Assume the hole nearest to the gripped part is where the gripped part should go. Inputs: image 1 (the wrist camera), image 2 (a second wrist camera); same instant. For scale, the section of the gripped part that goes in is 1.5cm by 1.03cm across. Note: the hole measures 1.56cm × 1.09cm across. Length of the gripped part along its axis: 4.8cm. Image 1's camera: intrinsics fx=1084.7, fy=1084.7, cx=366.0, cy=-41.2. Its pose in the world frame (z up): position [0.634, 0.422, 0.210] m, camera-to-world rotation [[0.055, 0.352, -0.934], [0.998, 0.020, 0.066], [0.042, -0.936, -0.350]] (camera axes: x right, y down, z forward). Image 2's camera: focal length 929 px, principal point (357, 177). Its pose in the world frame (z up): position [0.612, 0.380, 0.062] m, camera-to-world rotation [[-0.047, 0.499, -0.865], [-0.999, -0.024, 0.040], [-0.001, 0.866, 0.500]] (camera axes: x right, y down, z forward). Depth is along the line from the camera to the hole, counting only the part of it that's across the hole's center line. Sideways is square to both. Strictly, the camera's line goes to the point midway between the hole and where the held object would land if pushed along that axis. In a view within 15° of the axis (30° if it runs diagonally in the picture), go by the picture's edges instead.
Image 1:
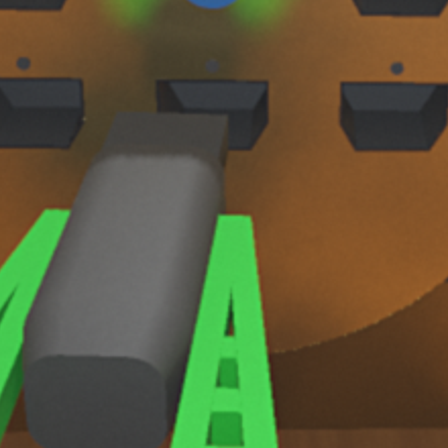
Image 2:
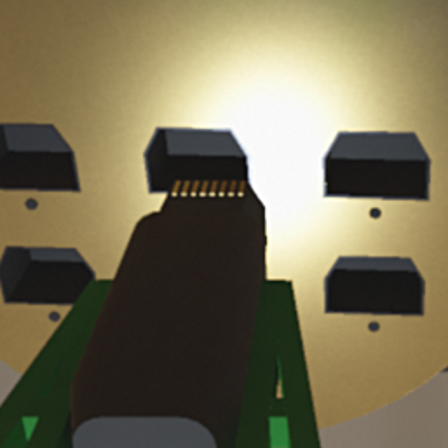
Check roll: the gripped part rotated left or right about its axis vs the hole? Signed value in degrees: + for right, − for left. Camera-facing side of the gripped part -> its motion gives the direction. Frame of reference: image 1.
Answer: 0

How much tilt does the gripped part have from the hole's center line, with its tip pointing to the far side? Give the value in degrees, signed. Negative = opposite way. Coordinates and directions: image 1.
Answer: -2

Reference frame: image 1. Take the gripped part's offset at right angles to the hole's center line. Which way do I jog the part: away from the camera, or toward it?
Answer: away

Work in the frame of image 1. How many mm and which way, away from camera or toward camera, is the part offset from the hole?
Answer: 0.8 mm toward the camera.

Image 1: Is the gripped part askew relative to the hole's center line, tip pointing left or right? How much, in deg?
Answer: Right, 2°
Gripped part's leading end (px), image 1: (173, 145)
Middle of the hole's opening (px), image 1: (212, 115)
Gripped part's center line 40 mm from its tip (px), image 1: (113, 348)
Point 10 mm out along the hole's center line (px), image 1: (207, 149)
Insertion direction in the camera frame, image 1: [-0.05, -0.35, 0.93]
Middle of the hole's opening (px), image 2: (197, 161)
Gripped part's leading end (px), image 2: (214, 211)
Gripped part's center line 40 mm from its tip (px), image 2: (162, 408)
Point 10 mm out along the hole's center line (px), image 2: (184, 195)
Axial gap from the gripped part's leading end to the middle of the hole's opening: 11.5 mm
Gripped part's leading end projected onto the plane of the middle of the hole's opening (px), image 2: (227, 171)
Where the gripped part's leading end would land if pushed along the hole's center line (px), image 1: (182, 105)

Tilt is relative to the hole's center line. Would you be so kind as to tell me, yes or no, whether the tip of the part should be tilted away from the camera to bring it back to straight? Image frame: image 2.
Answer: No

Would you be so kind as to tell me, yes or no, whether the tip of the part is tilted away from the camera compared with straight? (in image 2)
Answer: Yes
